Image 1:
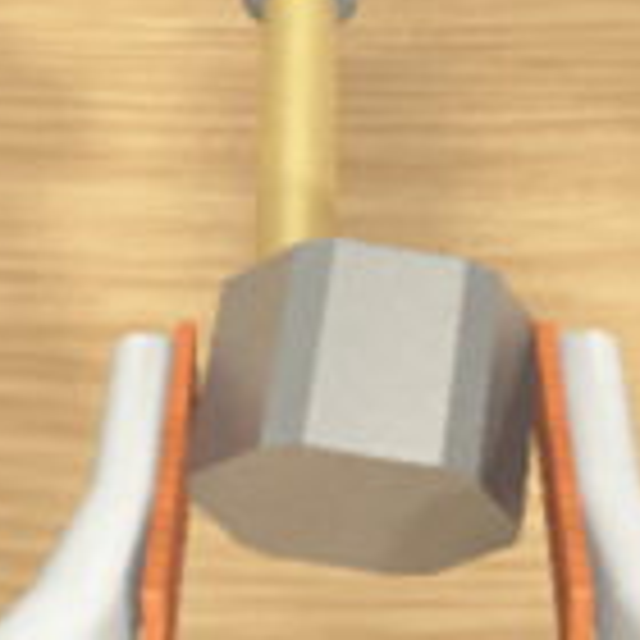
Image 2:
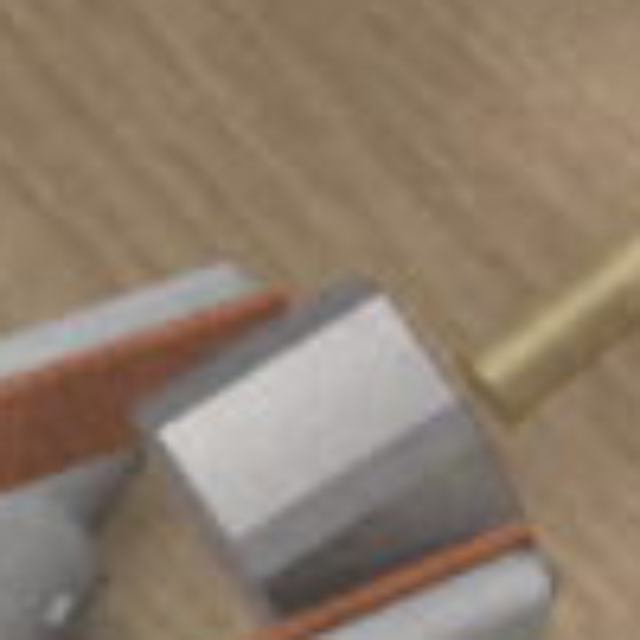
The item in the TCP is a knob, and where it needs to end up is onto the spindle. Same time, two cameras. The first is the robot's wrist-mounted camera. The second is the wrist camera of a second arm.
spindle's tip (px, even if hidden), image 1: (293, 323)
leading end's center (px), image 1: (381, 313)
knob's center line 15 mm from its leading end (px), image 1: (351, 511)
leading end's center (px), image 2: (442, 411)
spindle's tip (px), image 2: (484, 392)
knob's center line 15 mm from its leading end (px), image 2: (224, 548)
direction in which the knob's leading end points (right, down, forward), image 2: [0.80, -0.51, 0.33]
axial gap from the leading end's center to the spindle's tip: 5.9 mm
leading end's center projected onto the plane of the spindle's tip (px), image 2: (518, 351)
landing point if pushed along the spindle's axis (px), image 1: (380, 240)
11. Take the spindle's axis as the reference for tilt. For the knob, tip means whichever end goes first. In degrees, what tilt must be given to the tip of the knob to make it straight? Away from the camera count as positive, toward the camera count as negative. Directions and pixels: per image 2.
+5°
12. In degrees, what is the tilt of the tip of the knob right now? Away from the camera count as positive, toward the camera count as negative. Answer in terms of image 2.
-5°
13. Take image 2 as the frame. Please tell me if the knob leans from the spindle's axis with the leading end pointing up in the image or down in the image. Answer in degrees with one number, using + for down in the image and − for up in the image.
6
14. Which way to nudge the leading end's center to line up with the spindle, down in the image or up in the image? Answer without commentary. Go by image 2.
down
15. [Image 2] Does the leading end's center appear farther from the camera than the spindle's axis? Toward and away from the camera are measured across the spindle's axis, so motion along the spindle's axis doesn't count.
no
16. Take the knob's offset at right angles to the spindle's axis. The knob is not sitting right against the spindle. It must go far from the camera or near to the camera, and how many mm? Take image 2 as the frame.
Far from the camera, by 13.5 mm.
